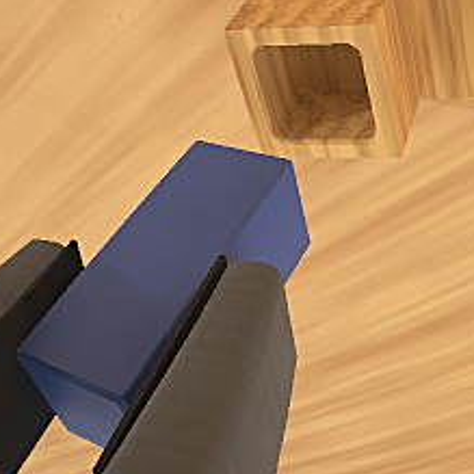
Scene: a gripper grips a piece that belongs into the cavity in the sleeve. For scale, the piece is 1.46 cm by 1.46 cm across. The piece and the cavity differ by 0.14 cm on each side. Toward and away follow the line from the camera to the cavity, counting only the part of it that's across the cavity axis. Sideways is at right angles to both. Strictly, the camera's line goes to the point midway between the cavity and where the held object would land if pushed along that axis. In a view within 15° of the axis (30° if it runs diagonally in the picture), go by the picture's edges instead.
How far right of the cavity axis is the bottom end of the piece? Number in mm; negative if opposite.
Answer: -1.5
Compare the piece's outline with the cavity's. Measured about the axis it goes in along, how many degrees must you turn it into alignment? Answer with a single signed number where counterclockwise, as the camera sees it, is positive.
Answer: +4 degrees
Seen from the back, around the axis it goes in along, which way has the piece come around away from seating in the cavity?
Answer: Clockwise
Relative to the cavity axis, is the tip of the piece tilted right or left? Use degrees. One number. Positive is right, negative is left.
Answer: +8
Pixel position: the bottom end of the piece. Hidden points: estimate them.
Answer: [254, 190]
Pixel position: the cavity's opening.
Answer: [313, 96]
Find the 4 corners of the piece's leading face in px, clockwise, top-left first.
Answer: [201, 141], [290, 159], [308, 238], [223, 217]
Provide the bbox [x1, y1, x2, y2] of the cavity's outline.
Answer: [247, 44, 378, 141]
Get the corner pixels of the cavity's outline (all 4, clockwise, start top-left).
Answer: [247, 48], [357, 44], [378, 141], [275, 141]
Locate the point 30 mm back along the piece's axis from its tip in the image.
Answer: [129, 362]
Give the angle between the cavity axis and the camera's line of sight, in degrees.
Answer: 39 degrees
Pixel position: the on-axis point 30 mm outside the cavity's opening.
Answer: [247, 233]
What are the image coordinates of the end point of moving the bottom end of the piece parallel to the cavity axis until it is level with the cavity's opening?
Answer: [304, 92]
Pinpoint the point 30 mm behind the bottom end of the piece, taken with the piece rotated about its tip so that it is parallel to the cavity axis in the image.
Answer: [168, 375]
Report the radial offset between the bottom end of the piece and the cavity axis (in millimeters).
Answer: 1.5 mm
